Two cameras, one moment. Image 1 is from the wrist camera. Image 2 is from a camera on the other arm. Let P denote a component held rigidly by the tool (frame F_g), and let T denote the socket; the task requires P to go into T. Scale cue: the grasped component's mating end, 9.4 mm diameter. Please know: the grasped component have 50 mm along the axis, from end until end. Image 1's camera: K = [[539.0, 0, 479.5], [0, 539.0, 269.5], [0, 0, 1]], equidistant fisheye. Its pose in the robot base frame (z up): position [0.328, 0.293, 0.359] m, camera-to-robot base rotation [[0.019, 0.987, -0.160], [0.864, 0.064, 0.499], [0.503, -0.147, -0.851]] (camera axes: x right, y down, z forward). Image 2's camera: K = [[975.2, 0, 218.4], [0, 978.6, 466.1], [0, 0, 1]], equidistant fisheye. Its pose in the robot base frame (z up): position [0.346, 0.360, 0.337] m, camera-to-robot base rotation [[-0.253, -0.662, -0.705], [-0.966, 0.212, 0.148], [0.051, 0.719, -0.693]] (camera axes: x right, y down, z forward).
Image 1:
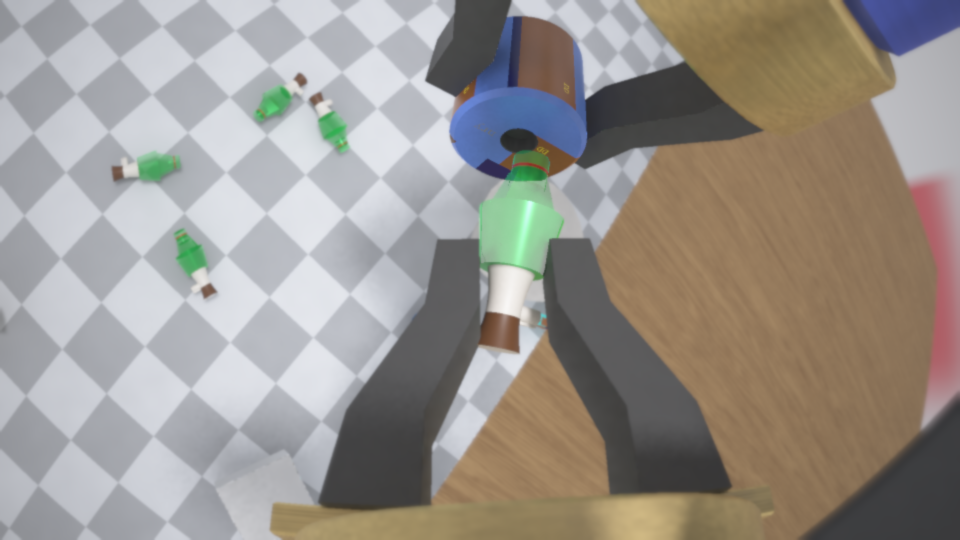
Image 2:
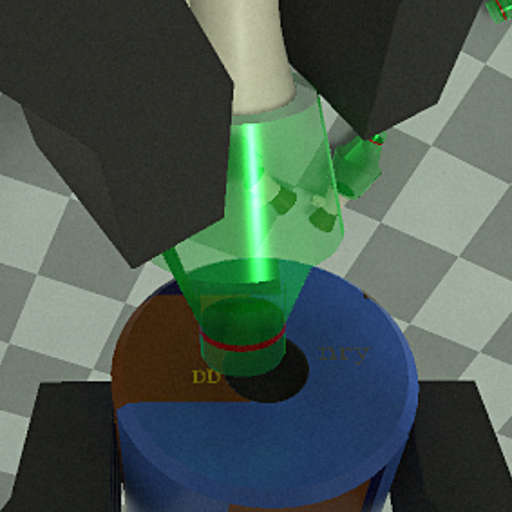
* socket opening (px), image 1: [519, 141]
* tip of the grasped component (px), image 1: [532, 158]
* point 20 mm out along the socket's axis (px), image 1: [515, 202]
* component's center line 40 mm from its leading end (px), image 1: [503, 309]
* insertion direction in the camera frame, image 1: [0.09, -0.88, 0.47]
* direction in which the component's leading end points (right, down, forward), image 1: [0.20, -0.96, 0.22]
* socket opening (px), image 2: [266, 367]
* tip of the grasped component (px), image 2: [243, 352]
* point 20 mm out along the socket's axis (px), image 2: [278, 249]
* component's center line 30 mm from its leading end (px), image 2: [234, 97]
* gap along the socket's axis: 5.7 mm
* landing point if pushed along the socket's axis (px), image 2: [241, 382]
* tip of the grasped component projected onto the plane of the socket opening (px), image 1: [532, 142]

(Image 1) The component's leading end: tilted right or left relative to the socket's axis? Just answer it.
right

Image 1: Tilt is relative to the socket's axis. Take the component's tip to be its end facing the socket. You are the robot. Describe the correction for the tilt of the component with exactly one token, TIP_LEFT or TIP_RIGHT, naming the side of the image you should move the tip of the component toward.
TIP_LEFT

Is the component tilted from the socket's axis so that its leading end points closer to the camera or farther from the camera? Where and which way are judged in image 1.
closer

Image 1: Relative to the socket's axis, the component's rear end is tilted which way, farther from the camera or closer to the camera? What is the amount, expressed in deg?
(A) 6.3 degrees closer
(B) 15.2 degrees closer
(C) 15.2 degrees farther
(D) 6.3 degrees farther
C

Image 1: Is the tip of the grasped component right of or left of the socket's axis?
right

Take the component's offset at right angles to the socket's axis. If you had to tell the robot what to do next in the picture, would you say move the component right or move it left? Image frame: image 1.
I'd say move it left.

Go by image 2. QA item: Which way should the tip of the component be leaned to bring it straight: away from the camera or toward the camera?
The tip should be leaned 15.8° away from the camera.

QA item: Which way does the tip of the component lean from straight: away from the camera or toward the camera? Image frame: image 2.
The tip leans 15.8° toward the camera.
